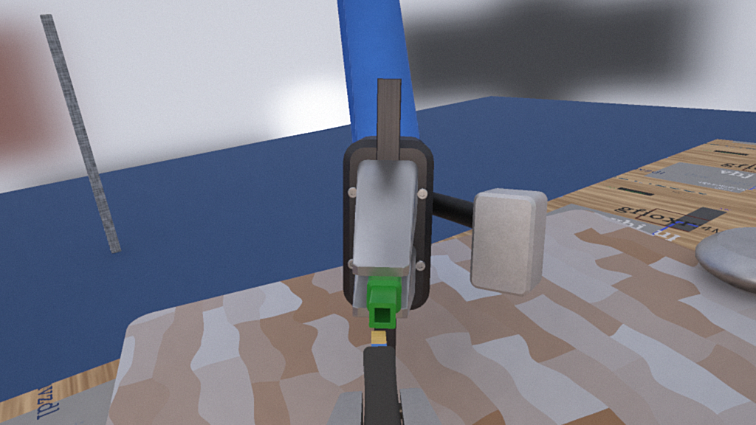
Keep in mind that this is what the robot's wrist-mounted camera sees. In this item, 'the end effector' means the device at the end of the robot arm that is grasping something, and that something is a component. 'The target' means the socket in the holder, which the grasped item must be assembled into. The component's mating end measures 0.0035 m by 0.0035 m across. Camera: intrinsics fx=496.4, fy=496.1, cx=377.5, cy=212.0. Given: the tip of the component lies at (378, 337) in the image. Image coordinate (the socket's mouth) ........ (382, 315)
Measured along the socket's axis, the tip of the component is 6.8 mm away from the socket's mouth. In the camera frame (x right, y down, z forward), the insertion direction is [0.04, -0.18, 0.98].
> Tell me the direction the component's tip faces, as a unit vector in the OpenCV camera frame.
[-0.02, -0.16, 0.99]
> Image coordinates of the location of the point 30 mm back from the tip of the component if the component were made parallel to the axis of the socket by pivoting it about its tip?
(371, 406)
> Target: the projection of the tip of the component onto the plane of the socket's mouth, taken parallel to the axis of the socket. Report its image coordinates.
(379, 326)
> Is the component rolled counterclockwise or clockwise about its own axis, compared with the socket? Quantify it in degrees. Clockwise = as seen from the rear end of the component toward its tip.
Counterclockwise, 1°
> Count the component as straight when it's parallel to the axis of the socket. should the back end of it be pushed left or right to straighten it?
left
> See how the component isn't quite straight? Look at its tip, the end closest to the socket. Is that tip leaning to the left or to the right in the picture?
Left
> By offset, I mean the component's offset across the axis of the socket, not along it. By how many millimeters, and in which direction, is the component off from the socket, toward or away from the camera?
2.9 mm away from the camera
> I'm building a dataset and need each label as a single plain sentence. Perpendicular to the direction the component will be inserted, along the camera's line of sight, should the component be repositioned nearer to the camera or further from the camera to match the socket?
It should be repositioned nearer to the camera.
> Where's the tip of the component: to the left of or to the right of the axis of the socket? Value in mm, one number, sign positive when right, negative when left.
-0.5
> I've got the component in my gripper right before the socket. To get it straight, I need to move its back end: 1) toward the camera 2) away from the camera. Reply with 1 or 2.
2
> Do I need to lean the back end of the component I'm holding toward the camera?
No.
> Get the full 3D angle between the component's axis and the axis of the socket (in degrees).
4°
